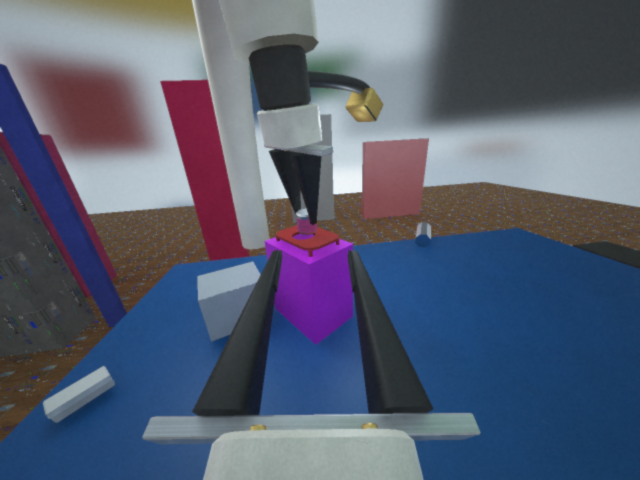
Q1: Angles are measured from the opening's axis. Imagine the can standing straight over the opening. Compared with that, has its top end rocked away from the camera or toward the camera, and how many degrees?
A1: Toward the camera, 6.6 degrees.
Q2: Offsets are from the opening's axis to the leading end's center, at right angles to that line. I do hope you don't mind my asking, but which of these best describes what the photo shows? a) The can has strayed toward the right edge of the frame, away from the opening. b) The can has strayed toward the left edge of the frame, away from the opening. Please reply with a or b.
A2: a
